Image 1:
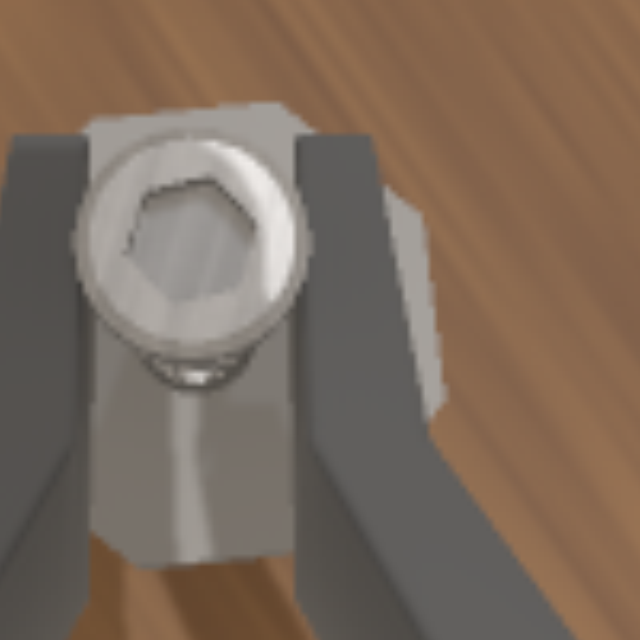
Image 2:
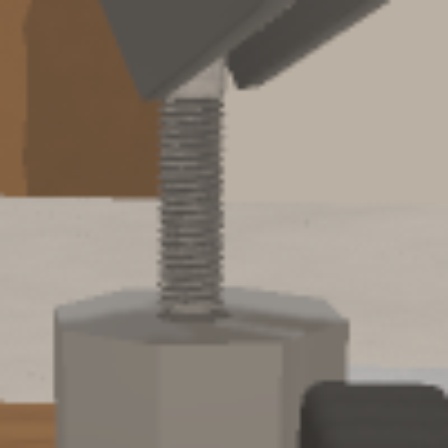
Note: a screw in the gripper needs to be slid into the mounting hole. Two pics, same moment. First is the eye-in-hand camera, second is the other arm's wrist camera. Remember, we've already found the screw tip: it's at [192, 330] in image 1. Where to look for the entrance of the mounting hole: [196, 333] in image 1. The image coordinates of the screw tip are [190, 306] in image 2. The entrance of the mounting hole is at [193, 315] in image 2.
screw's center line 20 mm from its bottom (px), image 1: [191, 299]
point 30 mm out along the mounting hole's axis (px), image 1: [196, 284]
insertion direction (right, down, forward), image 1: [0.00, 0.31, 0.95]
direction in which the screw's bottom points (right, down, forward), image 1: [0.00, 0.31, 0.95]
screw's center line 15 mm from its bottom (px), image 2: [190, 181]
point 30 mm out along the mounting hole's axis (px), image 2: [193, 60]
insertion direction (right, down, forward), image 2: [0.03, 0.97, 0.22]
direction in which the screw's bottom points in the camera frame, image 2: [0.03, 0.97, 0.23]
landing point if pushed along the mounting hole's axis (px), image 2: [190, 315]
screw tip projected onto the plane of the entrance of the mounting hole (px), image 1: [192, 331]
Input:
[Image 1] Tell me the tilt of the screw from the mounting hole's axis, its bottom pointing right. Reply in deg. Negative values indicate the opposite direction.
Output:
0
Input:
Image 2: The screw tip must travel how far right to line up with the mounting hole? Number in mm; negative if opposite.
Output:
0
